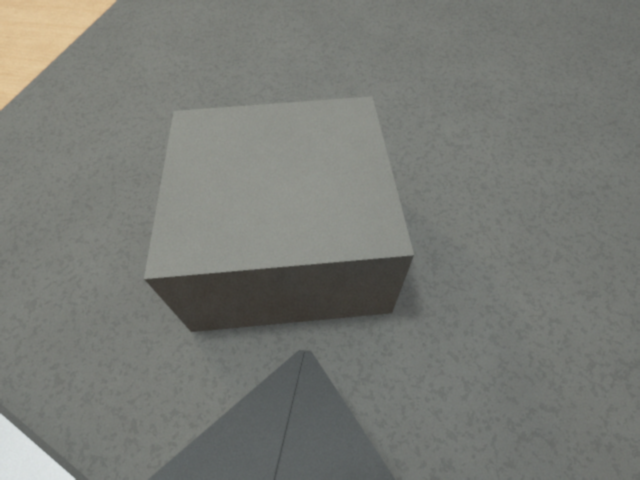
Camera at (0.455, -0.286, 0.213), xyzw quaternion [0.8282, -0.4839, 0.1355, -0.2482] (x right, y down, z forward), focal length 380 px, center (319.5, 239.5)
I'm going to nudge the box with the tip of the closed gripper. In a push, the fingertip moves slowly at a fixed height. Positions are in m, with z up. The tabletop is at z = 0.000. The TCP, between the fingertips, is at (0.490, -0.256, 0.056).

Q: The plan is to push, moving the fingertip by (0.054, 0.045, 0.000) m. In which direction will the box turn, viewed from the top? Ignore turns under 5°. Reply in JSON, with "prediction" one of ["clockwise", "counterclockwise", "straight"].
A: {"prediction": "straight"}
